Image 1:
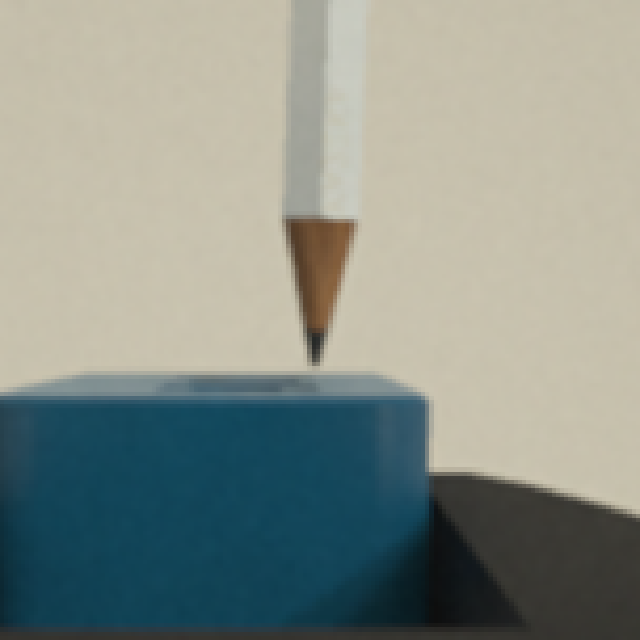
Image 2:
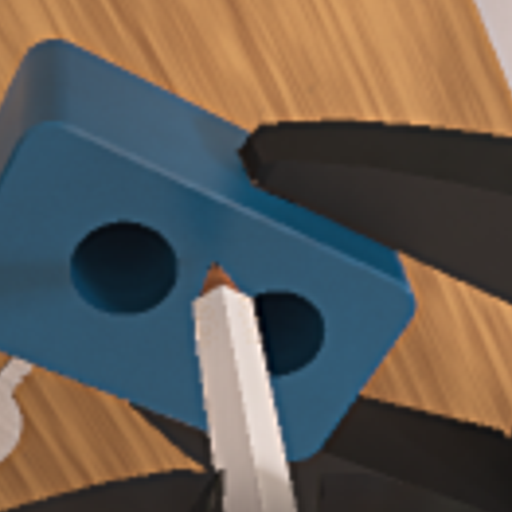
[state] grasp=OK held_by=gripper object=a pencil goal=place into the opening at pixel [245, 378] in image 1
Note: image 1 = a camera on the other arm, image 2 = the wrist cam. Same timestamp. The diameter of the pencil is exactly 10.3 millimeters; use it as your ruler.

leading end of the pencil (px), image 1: (314, 366)
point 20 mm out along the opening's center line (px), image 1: (244, 219)
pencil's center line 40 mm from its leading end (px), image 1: (327, 24)
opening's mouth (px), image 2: (124, 269)
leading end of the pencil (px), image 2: (213, 264)
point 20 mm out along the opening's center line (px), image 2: (128, 334)
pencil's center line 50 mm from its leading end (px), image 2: (243, 432)
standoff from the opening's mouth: 1.9 mm
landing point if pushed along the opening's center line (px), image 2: (213, 258)
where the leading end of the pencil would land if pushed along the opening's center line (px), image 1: (314, 381)

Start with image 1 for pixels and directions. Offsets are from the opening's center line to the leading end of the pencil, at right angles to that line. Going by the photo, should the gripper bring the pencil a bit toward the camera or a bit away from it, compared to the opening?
A bit away from the camera, 12.2 mm.

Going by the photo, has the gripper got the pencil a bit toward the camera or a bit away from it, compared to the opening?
A bit toward the camera, 12.2 mm.

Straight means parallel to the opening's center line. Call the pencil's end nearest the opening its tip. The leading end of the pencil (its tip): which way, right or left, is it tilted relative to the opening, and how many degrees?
Left, 2°
